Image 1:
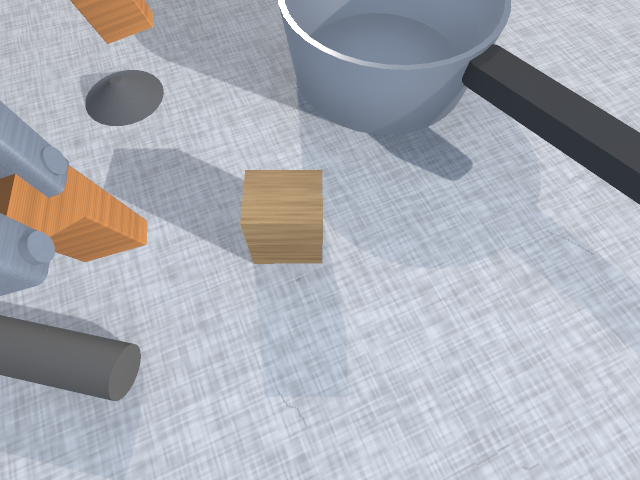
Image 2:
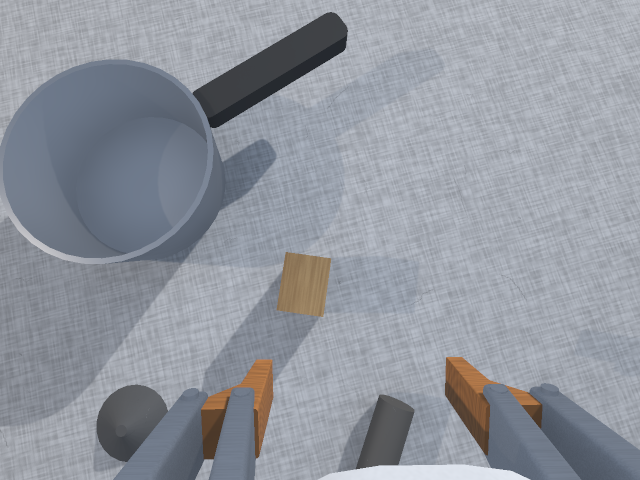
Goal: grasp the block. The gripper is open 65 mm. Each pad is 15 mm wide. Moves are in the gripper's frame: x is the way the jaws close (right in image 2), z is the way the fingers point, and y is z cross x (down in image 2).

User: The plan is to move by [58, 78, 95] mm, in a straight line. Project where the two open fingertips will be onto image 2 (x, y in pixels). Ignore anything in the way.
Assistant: [380, 415] and [476, 414]

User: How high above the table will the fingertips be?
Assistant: 12 mm

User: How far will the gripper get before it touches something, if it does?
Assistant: About 126 mm
